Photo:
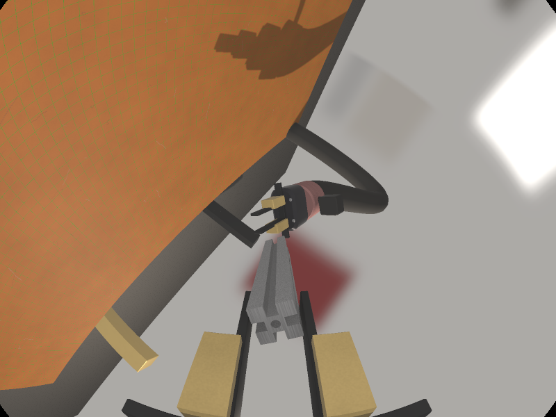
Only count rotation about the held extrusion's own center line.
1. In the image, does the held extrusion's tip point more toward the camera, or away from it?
Away

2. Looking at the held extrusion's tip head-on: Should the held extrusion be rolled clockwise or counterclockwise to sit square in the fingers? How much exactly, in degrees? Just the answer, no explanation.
Counterclockwise, 16°
